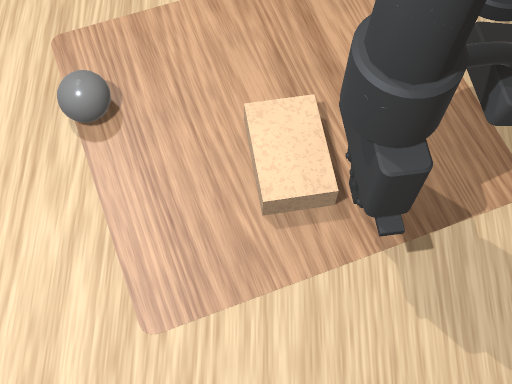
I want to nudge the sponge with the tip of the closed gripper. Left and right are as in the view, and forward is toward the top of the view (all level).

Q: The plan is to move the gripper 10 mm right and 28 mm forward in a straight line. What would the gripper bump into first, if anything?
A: Nothing
